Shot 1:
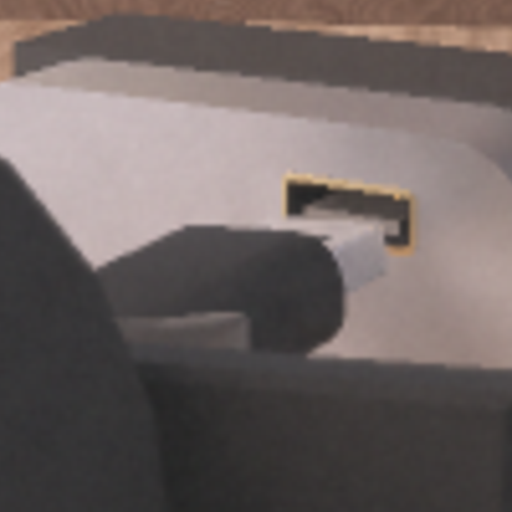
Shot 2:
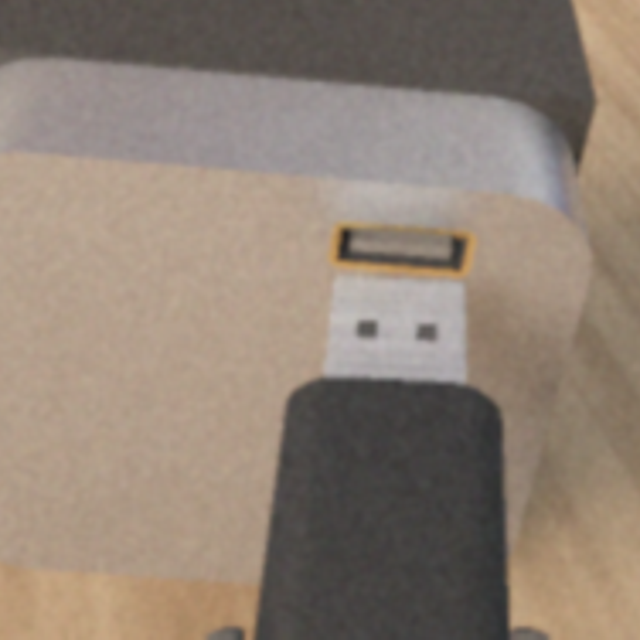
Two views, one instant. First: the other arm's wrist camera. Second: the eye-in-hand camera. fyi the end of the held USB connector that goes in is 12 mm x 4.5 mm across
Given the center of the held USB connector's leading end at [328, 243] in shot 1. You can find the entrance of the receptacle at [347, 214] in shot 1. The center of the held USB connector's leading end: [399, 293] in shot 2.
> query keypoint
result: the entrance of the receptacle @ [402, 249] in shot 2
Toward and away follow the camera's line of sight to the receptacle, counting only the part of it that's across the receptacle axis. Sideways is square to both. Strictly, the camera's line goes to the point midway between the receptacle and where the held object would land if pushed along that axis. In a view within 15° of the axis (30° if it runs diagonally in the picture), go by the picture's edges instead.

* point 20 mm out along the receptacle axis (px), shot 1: [235, 274]
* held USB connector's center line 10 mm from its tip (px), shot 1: [267, 276]
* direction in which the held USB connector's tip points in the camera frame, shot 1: [0.56, -0.29, 0.77]
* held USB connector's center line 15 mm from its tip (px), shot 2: [391, 447]
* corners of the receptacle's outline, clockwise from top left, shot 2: [340, 225], [469, 236], [462, 271], [335, 261]
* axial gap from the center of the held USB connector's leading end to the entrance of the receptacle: 3.6 mm
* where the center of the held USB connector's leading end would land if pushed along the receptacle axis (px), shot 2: [399, 262]
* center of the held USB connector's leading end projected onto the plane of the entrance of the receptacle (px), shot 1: [346, 233]
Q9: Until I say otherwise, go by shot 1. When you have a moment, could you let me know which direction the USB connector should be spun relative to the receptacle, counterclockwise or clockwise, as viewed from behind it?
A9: Clockwise
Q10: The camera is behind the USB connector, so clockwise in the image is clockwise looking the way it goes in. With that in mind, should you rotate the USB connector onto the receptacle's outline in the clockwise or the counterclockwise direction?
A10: Rotate it in the clockwise direction.
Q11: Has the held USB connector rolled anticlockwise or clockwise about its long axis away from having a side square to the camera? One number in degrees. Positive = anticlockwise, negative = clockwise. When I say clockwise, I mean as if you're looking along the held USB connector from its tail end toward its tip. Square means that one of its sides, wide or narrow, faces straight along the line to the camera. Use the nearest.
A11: -27
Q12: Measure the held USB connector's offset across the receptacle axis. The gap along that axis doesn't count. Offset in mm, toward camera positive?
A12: -1.1 mm
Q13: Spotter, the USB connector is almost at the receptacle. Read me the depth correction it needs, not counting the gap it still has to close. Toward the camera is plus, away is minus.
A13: +1.1 mm
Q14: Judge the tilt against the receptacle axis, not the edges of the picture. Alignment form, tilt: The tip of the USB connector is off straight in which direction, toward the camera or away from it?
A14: The tip is off straight by 3° toward the camera.
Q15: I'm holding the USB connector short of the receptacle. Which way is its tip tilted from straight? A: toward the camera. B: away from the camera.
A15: A
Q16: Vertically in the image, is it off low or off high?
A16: Low
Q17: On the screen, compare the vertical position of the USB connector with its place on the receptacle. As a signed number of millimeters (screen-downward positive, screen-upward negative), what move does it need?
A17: -1.5 mm
